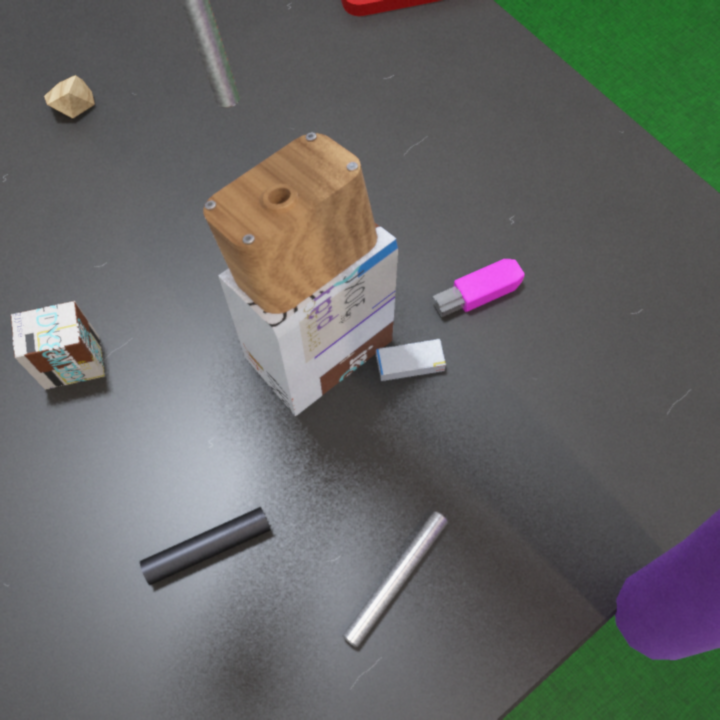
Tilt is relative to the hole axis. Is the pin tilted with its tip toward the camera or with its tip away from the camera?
It's tilted 9° with its tip toward the camera.

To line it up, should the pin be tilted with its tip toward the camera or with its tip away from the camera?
Tilt it 9° with its tip away from the camera.

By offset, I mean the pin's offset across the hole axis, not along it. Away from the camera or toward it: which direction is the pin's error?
Away from the camera.

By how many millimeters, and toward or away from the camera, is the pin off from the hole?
13.2 mm away from the camera.

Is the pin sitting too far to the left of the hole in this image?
Yes
